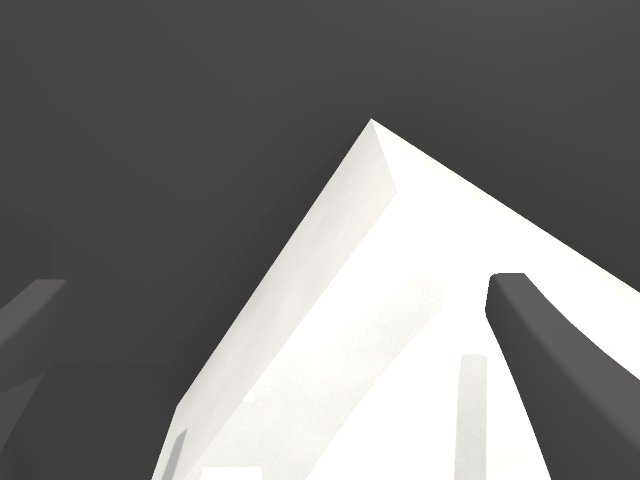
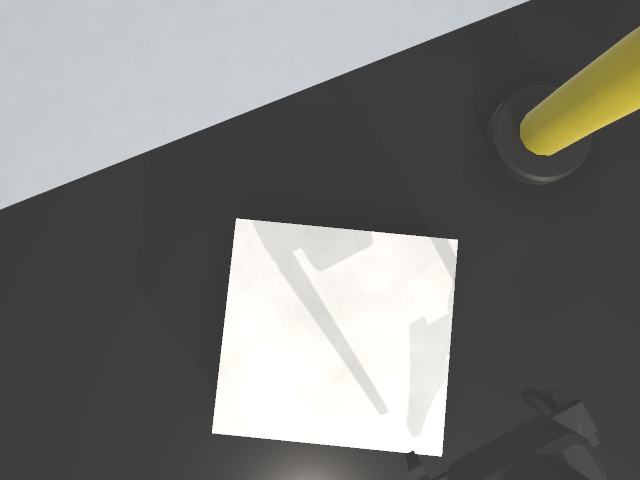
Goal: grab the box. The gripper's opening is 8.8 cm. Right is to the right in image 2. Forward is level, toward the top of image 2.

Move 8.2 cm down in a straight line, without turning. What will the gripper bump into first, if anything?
The box
